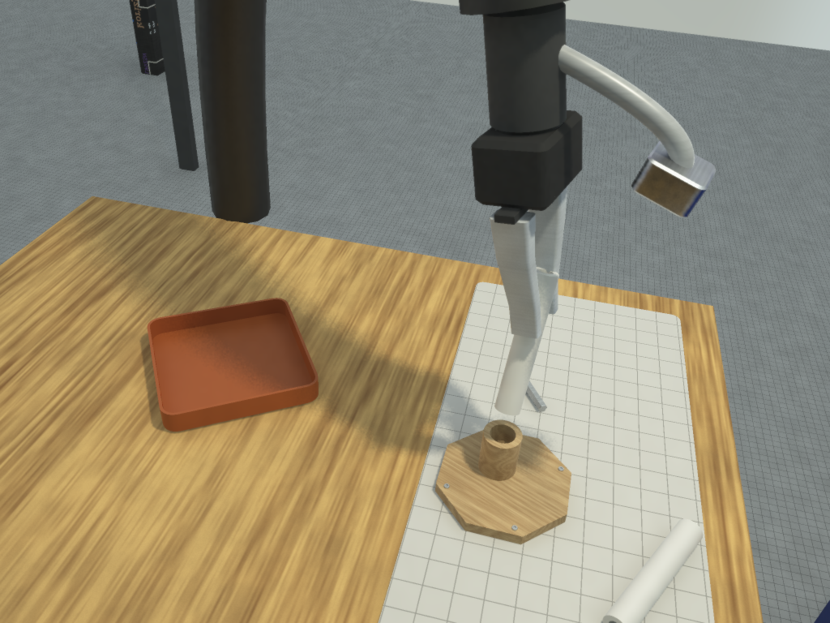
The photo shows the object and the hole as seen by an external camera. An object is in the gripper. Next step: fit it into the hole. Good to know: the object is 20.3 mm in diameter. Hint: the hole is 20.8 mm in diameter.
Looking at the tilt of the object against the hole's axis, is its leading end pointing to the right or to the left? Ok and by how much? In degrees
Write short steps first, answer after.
Leading end at (507, 409)
50 mm back along its center line: (523, 350)
If it were straight, that would be at (516, 359)
The difference has a component of 5.9 px to the right
At about 1.36 px/mm, that's 5.9 / 1.36 = 4.3 mm
Its rear end leans asin(4.3 / 50) = 5° that way, so its leading end points to the left
Answer: left, 5°
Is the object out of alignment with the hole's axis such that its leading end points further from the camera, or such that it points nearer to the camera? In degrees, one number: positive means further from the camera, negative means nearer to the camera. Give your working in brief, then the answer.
Leading end at (507, 409)
50 mm back along its center line: (523, 350)
If it were straight, that would be at (516, 359)
The difference has a component of 14.0 px further from the camera
At about 0.84 px/mm, that's 14.0 / 0.84 = 16.7 mm
Its rear end leans asin(16.7 / 50) = 20° that way, so its leading end points nearer to the camera
Answer: -20
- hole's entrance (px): (502, 433)
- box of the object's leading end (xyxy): [494, 403, 520, 415]
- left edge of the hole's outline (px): (490, 431)
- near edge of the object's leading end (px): (506, 414)
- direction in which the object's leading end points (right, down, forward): [-0.21, 0.93, 0.31]
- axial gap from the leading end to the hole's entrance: 28.6 mm
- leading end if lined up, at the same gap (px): (507, 407)
